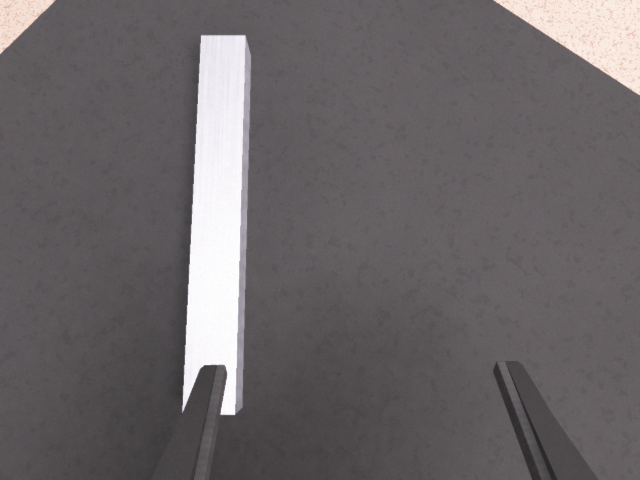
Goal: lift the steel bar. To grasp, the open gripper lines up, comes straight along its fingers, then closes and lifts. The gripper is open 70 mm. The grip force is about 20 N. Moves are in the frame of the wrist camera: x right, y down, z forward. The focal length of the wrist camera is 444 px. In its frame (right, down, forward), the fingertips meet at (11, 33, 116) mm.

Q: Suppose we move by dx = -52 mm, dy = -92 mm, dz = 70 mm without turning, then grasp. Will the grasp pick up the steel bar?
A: Yes

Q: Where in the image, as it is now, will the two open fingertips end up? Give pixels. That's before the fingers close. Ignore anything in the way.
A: (137, 101) and (304, 99)

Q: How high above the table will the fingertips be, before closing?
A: 11 mm
